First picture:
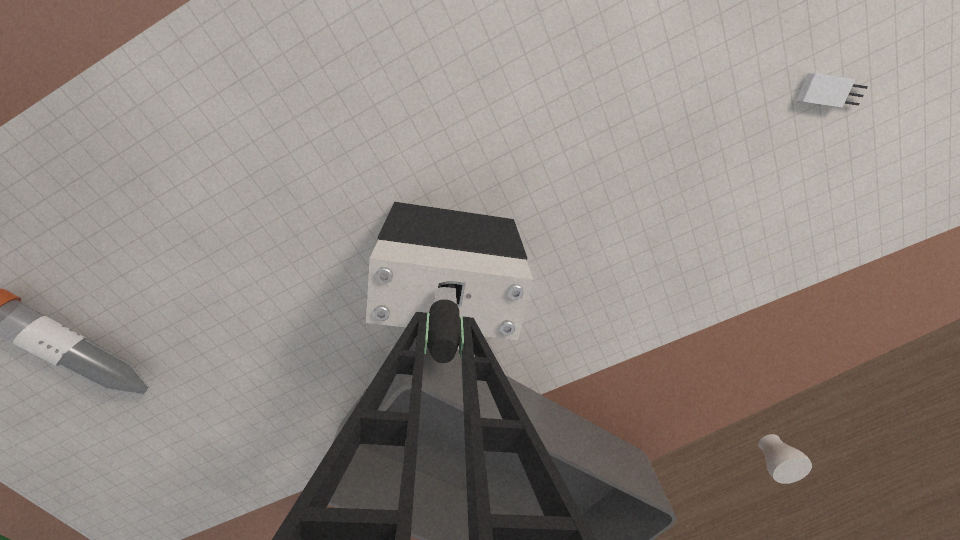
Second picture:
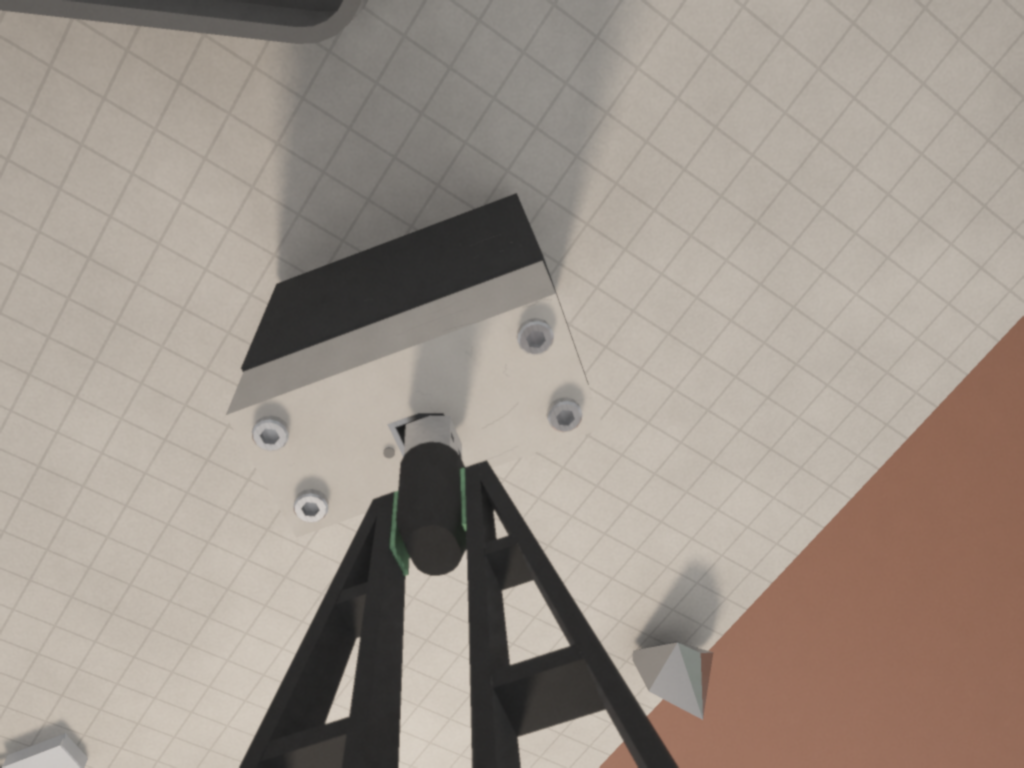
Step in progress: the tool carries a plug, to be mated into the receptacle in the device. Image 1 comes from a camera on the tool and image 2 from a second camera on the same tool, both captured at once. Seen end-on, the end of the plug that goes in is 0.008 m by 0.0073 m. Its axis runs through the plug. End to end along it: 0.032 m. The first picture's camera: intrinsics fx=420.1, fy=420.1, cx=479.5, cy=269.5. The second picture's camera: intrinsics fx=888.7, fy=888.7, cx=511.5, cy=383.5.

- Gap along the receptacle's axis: 2 mm

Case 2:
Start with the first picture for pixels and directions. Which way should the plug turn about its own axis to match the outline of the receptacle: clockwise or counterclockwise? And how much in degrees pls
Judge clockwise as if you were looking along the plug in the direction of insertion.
0.0°

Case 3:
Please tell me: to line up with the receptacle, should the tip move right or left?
Right

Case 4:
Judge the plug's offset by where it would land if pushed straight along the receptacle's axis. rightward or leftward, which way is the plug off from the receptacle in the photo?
leftward
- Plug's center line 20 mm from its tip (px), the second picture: (434, 502)
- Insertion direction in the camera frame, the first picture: [-0.04, -0.44, 0.90]
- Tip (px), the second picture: (435, 435)
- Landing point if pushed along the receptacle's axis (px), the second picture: (435, 431)
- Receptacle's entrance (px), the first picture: (450, 293)
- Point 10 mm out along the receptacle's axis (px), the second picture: (425, 469)
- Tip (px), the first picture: (444, 296)
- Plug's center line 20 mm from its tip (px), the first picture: (443, 328)

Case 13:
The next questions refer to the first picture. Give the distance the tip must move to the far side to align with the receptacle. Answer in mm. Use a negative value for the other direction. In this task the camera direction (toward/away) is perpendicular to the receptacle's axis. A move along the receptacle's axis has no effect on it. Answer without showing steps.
-1
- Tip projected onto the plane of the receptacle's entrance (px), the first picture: (444, 294)
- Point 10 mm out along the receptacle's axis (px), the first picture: (449, 307)
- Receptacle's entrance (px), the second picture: (425, 439)

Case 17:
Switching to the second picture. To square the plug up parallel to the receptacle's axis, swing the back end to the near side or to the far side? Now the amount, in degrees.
0.5° to the near side
